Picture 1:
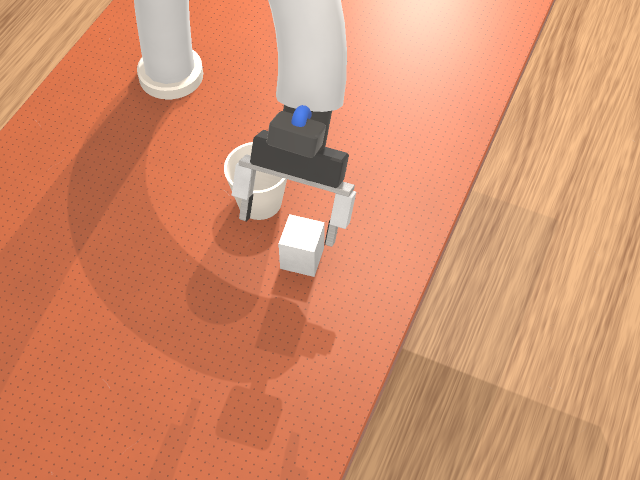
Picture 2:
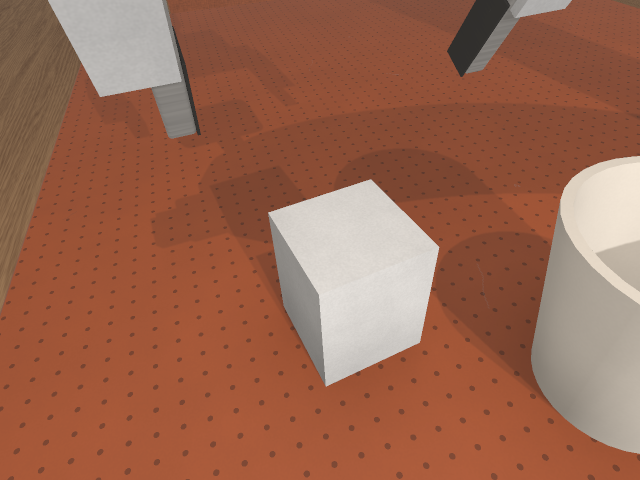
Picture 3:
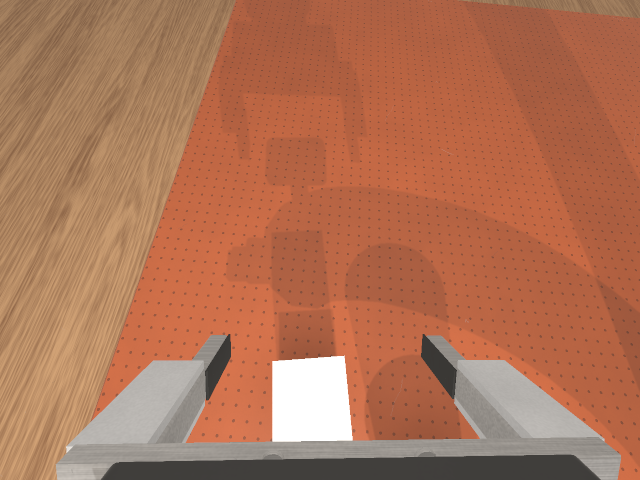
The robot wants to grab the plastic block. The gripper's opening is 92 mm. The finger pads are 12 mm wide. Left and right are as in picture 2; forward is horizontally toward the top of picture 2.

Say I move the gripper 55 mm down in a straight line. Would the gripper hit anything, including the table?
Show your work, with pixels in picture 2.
Path of the gripper's tip: [334, 89] to [337, 216]
Height above the table: 91 mm to 37 mm
Nothing is in the way.
Answer: No.
